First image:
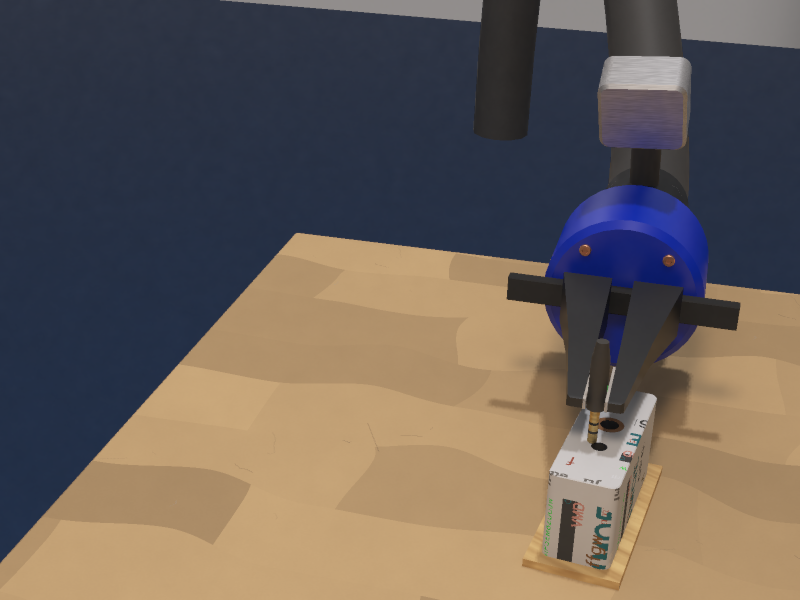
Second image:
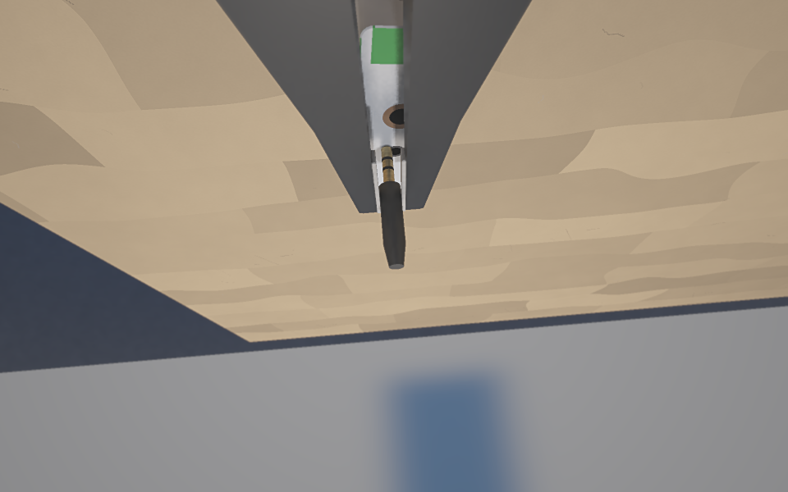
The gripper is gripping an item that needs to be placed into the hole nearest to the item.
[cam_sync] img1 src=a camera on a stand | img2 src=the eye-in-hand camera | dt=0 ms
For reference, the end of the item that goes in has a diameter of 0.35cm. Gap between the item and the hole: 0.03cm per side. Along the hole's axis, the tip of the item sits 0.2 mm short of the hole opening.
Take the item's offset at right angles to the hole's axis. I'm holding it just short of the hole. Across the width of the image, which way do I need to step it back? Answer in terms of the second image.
To the right.
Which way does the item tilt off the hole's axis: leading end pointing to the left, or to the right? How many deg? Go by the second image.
0°
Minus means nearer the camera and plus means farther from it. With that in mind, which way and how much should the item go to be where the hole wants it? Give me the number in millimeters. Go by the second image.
+2.2 mm
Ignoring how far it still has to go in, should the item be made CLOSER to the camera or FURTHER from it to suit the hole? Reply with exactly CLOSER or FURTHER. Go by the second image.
FURTHER
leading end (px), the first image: x=591, y=442
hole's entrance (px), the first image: x=599, y=446
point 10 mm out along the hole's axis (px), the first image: x=602, y=422
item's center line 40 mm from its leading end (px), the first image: x=602, y=342
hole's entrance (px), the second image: x=395, y=151
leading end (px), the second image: x=386, y=148
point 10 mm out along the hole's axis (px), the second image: x=398, y=177
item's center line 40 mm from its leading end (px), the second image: x=396, y=266
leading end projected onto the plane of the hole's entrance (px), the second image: x=386, y=147
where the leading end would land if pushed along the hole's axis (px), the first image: x=591, y=442
